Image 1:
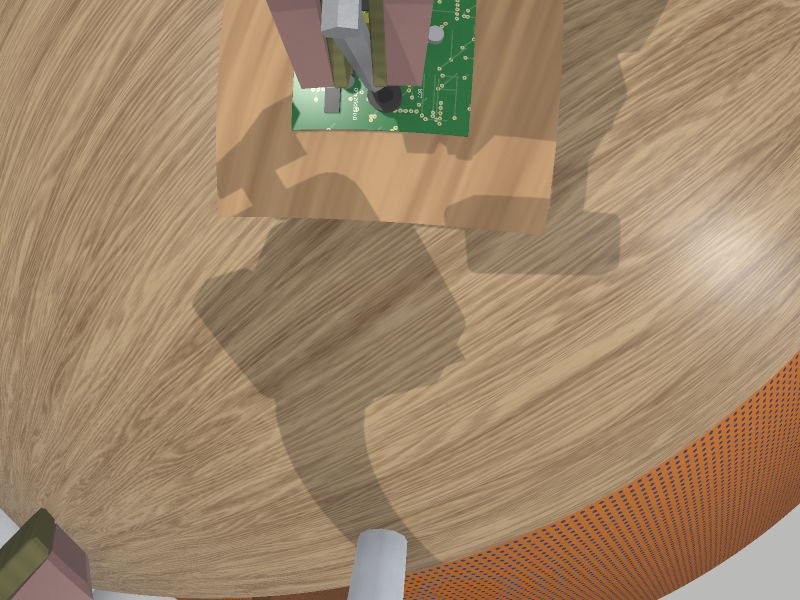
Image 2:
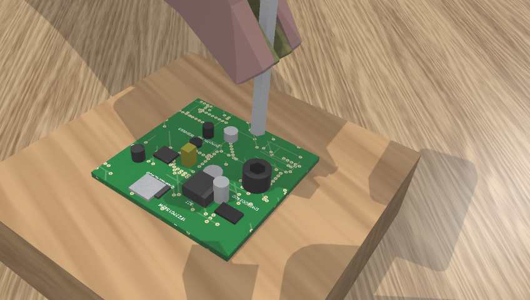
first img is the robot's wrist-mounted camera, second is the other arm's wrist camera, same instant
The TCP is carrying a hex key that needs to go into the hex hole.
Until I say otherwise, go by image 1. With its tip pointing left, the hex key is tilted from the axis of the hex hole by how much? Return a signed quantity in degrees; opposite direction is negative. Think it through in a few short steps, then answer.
Tip at [374, 83]
50 mm back along its center line: [341, 15]
If it were straight, that would be at [328, 20]
The difference has a component of 13.0 px right
At about 7.78 px/mm, that's 13.0 / 7.78 = 1.7 mm
Its top leans asin(1.7 / 50) = 2° that way, so its tip points left
So: +2
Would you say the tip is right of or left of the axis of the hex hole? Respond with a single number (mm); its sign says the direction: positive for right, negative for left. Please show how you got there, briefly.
Tip at [374, 83], hex hole at [384, 94]
Gap along the axis ≈ 16.4 mm
Pushed straight in, it lands at [381, 92]
Its miss has a component of 3.0 px left
Scale that way ≈ 3.36 px/mm
Offset = 3.0 / 3.36 = 0.9 mm
So: -0.9
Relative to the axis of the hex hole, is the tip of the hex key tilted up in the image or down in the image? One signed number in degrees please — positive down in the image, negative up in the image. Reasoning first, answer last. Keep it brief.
Tip at [374, 83]
50 mm back along its center line: [341, 15]
If it were straight, that would be at [328, 20]
The difference has a component of 4.4 px up in the image
At about 6.78 px/mm, that's 4.4 / 6.78 = 0.6 mm
Its top leans asin(0.6 / 50) = 1° that way, so its tip points down in the image
So: +1
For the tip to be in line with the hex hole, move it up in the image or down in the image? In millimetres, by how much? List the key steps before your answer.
Tip at [374, 83], hex hole at [384, 94]
Gap along the axis ≈ 16.4 mm
Pushed straight in, it lands at [381, 92]
Its miss has a component of 2.1 px up in the image
Scale that way ≈ 3.18 px/mm
Offset = 2.1 / 3.18 = 0.7 mm
So: 0.7 mm down
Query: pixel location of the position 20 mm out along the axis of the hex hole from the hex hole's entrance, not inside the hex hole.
[376, 83]
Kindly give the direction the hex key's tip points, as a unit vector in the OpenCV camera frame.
[0.02, -0.38, 0.93]
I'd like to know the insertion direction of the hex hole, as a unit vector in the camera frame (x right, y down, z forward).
[0.05, -0.39, 0.92]
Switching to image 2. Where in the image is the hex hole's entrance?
[257, 168]
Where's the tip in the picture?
[257, 131]
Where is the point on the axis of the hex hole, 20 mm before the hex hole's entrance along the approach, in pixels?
[261, 122]
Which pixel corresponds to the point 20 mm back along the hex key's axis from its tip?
[262, 77]
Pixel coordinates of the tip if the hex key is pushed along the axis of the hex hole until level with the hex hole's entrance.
[254, 169]
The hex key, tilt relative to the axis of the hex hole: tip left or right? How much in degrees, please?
0°
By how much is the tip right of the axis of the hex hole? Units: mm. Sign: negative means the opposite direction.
-1.0
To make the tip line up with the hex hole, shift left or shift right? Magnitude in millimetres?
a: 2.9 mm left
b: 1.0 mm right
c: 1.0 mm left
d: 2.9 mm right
b
